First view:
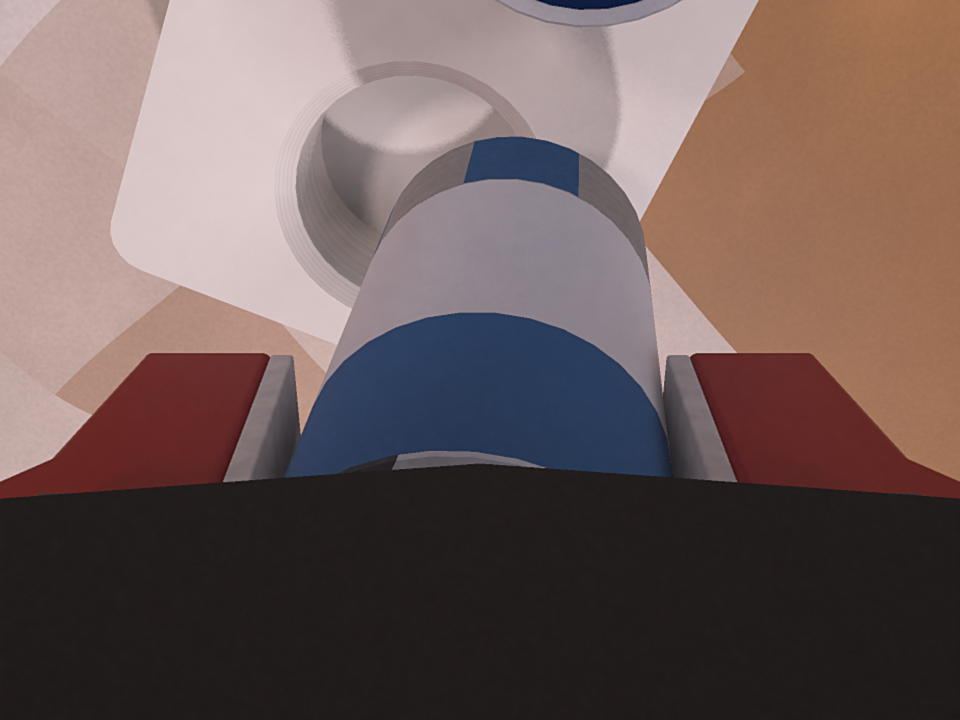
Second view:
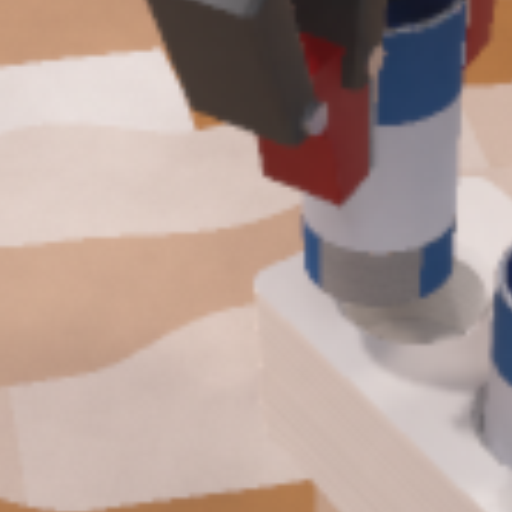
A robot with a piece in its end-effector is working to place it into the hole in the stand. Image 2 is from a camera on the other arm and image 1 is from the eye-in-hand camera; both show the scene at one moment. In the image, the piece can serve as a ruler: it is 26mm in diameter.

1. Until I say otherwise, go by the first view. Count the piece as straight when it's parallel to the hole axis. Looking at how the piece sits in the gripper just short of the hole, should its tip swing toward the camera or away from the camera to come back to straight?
Its tip should swing 2.4° away from the camera.

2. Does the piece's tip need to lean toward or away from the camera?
It needs to lean away from the camera.

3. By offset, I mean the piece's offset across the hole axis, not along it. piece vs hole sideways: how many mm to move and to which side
11.2 mm, left

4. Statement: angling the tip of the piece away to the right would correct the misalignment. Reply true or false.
false

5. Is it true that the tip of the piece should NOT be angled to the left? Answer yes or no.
no

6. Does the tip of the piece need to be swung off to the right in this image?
No.
